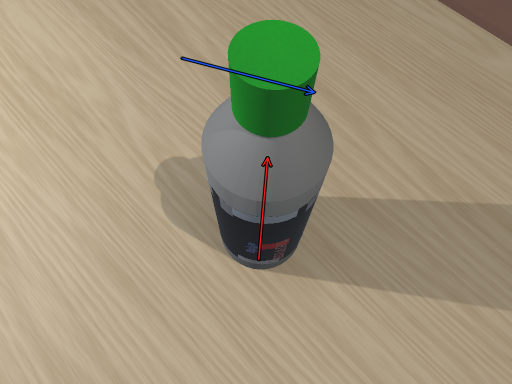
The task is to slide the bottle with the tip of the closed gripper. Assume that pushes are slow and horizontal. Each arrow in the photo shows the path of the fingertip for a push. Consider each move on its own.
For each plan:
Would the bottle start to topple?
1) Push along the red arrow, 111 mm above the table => Yes.
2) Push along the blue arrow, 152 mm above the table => Yes.
